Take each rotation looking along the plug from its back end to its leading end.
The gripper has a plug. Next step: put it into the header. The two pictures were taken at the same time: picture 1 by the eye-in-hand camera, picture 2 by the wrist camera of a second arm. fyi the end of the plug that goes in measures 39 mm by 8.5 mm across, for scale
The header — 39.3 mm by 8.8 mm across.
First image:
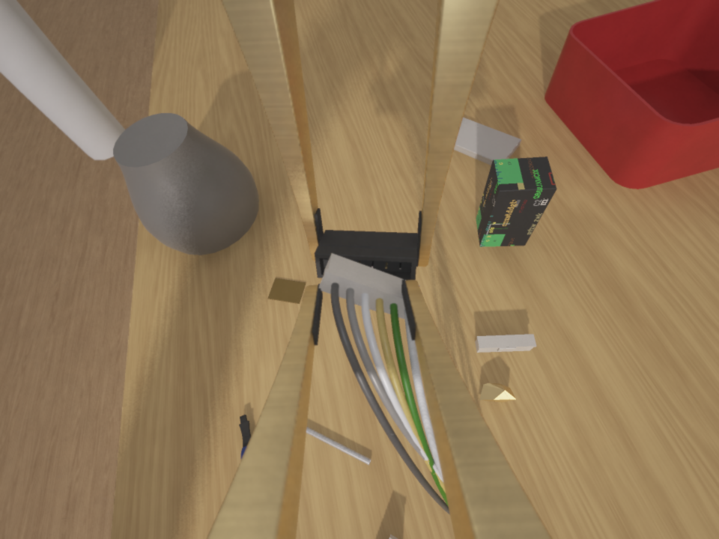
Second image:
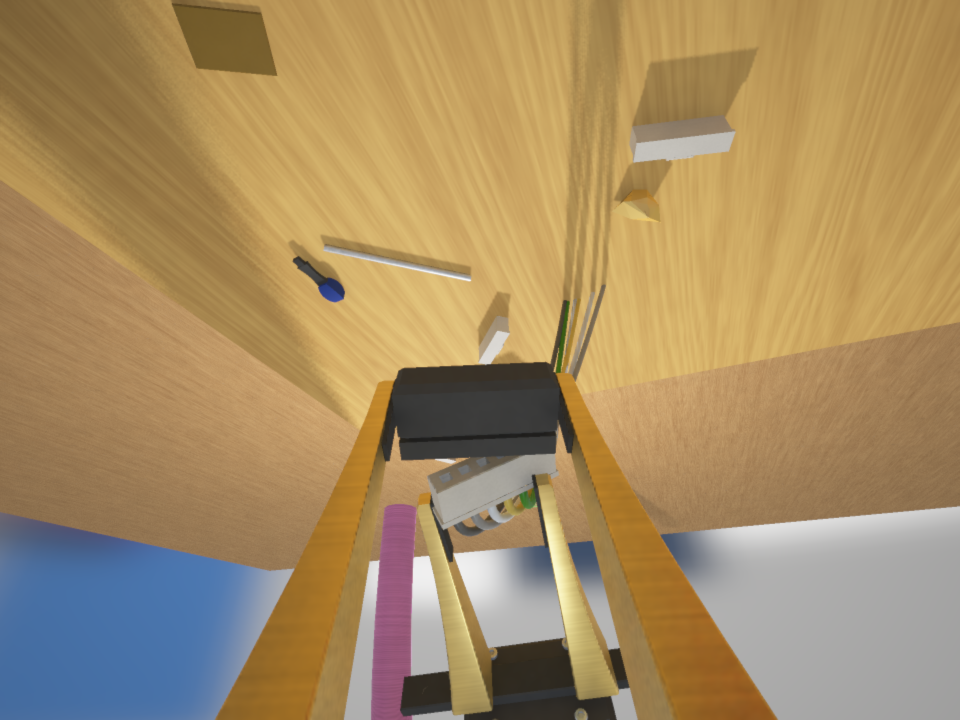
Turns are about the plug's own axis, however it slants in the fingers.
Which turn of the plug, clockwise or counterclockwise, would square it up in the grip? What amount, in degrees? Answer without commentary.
Counterclockwise, 25 degrees

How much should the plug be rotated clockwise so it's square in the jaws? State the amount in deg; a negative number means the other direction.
-25
